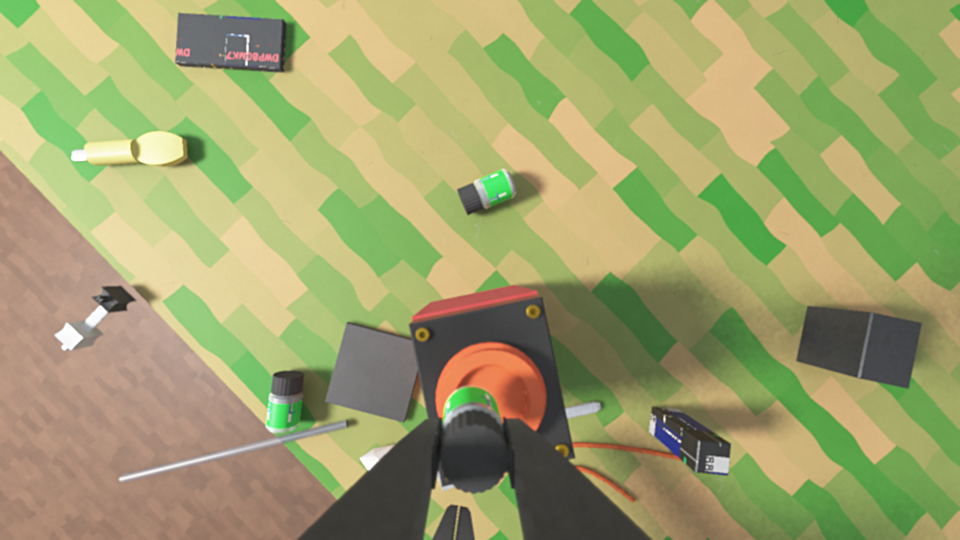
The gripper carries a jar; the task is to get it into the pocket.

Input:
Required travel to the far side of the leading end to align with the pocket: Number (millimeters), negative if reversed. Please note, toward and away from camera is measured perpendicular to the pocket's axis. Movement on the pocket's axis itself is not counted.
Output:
1.4
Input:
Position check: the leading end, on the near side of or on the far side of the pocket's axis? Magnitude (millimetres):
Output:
1.4 mm to the near side
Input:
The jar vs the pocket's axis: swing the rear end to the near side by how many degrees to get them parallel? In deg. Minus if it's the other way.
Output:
0
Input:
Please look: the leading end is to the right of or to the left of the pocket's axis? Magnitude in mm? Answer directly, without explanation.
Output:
8.6 mm left
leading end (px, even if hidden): (471, 410)
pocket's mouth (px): (492, 402)
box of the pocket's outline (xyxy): [456, 367, 527, 437]
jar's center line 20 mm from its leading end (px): (472, 432)
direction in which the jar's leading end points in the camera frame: [-0.03, 0.01, 1.00]
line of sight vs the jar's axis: 20°
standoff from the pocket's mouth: 10.2 mm
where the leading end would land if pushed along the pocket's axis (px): (471, 401)
